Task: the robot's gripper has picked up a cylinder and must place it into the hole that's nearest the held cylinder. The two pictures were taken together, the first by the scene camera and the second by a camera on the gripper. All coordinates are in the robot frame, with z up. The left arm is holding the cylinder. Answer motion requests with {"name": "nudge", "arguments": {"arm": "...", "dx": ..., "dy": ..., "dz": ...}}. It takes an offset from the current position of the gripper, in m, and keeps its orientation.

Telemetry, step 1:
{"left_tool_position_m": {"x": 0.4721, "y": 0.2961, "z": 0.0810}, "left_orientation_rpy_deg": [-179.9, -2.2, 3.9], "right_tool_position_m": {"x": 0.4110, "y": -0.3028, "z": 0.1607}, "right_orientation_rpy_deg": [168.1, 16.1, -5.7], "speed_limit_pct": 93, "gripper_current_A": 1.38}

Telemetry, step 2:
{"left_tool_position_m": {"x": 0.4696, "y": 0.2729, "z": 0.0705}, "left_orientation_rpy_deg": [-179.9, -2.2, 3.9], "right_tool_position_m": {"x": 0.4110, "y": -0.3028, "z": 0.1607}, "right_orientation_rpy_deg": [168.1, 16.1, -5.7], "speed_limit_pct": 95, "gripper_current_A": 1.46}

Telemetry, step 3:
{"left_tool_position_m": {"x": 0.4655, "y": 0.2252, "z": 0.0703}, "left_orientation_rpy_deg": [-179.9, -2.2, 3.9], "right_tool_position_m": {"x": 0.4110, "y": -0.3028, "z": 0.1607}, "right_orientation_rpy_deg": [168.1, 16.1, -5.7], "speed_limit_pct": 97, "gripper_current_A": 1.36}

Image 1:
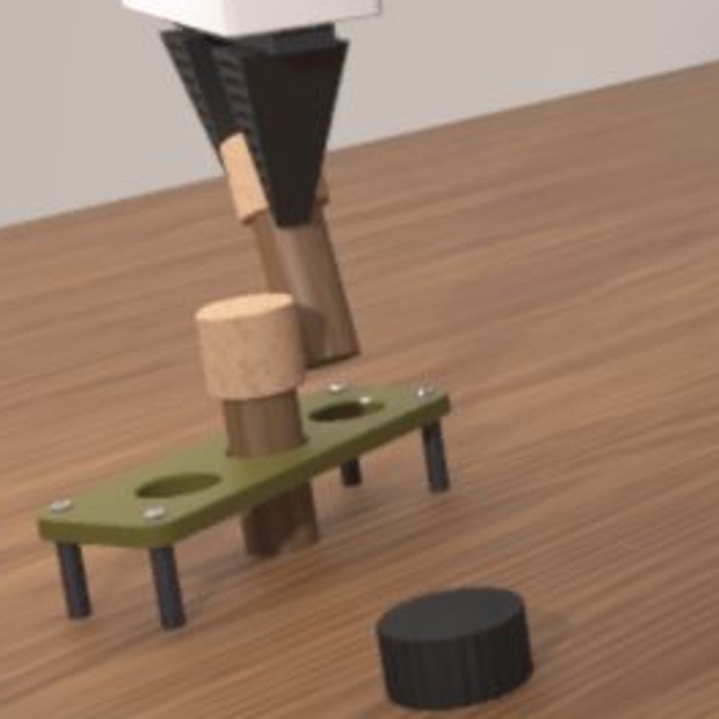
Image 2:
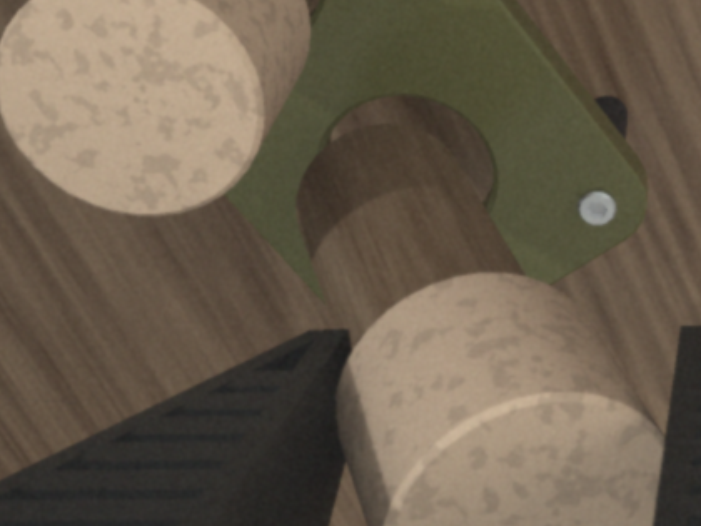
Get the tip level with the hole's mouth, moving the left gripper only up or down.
{"name": "nudge", "arguments": {"arm": "left", "dx": 0.0000, "dy": 0.0000, "dz": -0.0125}}
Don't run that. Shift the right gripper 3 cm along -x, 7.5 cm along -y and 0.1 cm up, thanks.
{"name": "nudge", "arguments": {"arm": "right", "dx": -0.0300, "dy": -0.0750, "dz": 0.0010}}
